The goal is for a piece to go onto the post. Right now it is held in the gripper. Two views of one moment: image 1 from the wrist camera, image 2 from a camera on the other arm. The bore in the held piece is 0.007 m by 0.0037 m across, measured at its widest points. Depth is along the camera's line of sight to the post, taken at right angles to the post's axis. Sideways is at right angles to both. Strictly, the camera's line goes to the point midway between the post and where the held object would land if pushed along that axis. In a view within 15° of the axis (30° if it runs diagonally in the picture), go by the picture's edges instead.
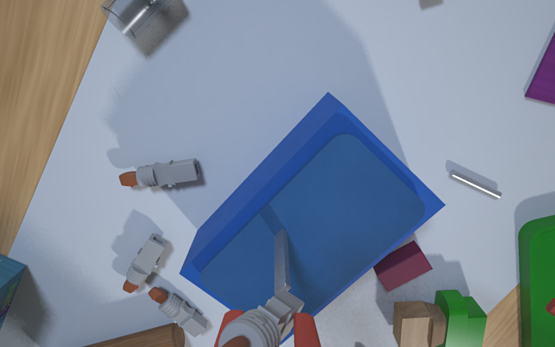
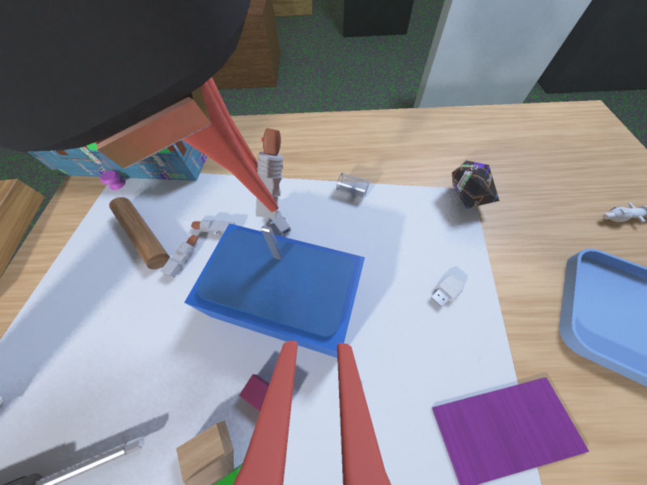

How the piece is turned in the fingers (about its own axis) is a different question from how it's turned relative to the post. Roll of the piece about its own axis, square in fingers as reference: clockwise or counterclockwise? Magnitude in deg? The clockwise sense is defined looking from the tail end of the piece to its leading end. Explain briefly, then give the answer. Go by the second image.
Across its leading end, its midline runs from (256, 213) to (276, 215)
Square in the fingers, that would run from (256, 215) to (275, 214)
So it's rolled about 25° clockwise
Answer: clockwise, 25°
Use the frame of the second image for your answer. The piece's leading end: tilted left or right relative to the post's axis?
left
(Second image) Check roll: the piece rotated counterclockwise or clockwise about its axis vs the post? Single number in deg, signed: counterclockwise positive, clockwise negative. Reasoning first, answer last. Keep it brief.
Across its leading end, its midline runs from (256, 213) to (276, 215)
Matched to the post, that would run from (257, 212) to (275, 217)
So it's rolled about 19° counterclockwise
Answer: 19
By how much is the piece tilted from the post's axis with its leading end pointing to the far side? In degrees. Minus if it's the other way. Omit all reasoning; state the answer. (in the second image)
-24
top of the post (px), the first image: (282, 291)
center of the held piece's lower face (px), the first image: (286, 310)
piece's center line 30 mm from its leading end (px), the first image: (249, 342)
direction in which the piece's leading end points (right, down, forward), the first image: [0.35, 0.09, 0.93]
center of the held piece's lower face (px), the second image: (266, 214)
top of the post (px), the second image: (265, 228)
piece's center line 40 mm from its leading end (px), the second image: (271, 144)
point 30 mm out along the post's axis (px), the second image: (252, 198)
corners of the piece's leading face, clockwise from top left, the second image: (257, 210), (276, 213), (275, 219), (255, 216)
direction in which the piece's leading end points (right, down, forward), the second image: [-0.18, 0.85, 0.50]
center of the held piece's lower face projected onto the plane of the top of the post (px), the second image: (271, 227)
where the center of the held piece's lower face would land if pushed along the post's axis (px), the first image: (285, 284)
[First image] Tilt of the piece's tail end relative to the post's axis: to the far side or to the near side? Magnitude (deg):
near side, 27°
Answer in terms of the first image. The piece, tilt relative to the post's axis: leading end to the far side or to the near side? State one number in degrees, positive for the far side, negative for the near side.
27
